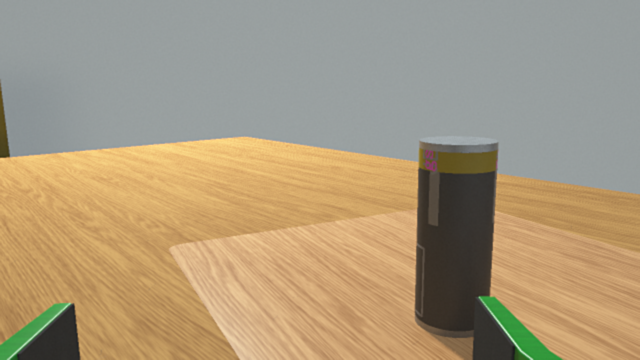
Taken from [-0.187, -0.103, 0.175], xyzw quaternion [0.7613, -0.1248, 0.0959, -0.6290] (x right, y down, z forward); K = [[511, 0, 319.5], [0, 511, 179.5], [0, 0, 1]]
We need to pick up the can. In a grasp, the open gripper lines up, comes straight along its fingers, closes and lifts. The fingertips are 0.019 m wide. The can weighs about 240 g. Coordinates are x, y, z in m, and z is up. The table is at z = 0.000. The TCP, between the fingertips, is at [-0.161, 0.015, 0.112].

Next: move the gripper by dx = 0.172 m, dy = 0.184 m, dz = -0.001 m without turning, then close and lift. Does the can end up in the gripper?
Yes.

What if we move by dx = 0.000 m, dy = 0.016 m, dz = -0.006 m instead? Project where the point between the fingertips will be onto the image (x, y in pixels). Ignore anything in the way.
[264, 329]

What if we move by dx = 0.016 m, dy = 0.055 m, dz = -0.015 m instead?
[286, 295]
